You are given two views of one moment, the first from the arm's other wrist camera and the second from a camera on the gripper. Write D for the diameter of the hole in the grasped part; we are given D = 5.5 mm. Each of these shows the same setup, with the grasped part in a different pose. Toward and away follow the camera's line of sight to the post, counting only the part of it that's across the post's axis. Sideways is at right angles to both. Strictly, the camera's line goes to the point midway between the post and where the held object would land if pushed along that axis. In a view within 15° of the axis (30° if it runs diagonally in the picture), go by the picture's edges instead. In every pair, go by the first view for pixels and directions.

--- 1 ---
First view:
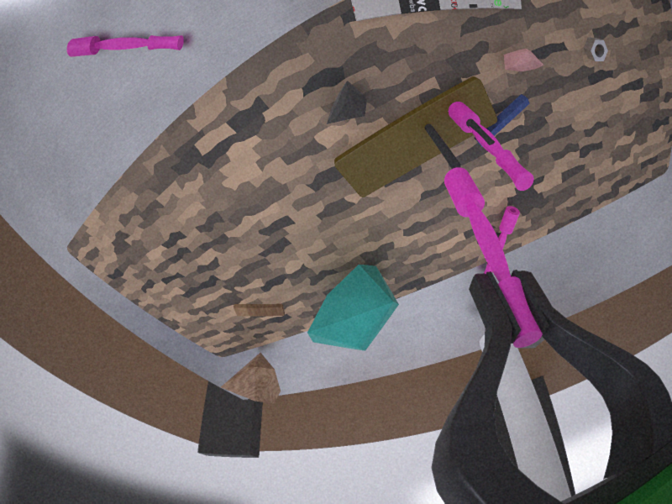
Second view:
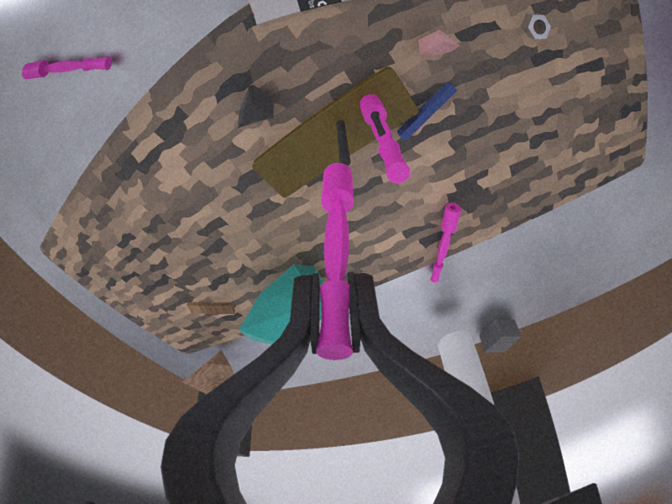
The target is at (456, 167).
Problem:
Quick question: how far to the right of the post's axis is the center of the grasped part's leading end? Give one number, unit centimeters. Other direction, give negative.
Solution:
-0.3
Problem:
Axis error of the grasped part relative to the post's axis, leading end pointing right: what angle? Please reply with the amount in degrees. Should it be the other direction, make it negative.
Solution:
2.1
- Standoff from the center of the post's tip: 1.1 cm

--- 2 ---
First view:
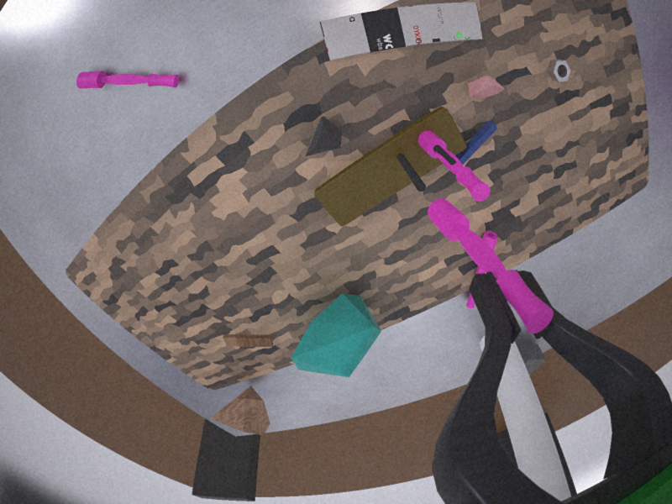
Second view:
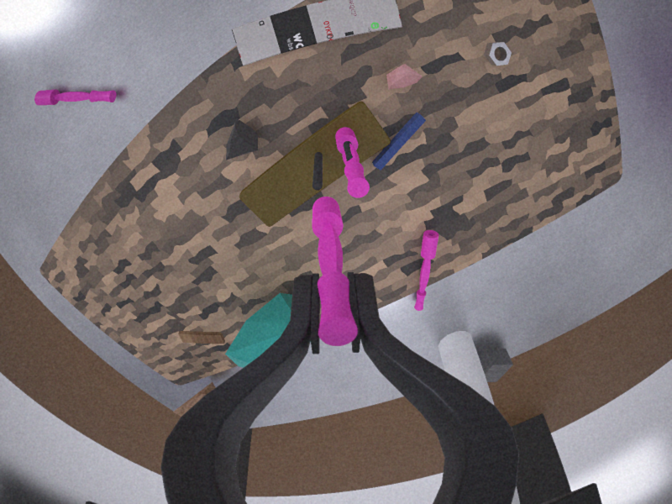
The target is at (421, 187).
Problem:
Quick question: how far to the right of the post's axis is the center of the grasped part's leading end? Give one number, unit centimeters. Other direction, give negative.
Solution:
0.1
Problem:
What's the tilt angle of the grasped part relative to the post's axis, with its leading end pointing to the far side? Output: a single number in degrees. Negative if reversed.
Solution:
5.6
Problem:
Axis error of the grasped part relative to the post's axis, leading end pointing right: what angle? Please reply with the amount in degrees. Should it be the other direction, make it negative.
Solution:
-6.1
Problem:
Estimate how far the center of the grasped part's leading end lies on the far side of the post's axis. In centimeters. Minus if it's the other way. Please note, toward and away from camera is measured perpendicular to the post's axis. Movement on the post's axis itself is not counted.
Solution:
0.5
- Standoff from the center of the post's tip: 2.0 cm

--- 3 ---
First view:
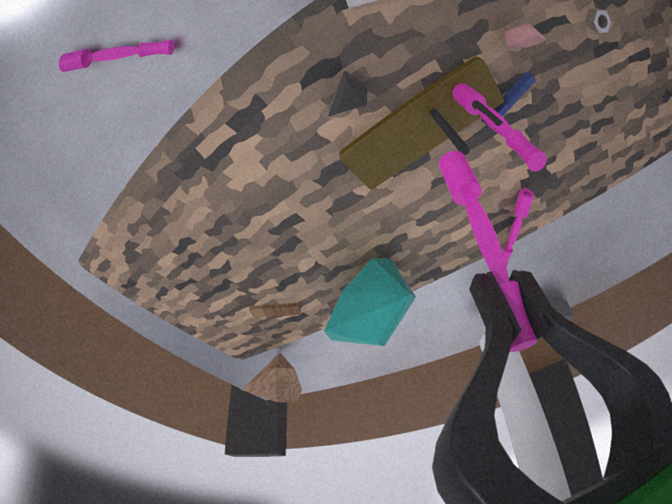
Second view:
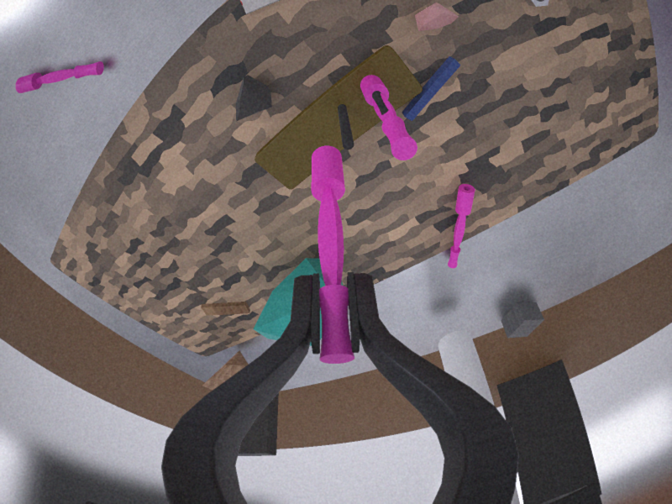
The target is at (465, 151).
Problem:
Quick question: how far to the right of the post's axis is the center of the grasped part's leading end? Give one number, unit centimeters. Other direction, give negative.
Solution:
-0.8
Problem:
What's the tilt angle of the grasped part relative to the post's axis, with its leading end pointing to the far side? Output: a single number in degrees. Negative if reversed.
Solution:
-6.6
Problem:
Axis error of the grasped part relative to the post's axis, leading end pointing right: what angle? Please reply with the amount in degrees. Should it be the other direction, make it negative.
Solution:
5.4
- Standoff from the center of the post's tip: 0.9 cm
